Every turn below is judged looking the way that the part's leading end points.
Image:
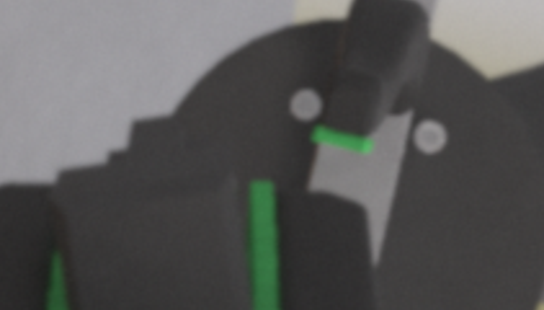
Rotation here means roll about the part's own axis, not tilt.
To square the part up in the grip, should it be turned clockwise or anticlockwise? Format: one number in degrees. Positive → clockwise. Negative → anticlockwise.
11
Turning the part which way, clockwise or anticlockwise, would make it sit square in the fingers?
clockwise
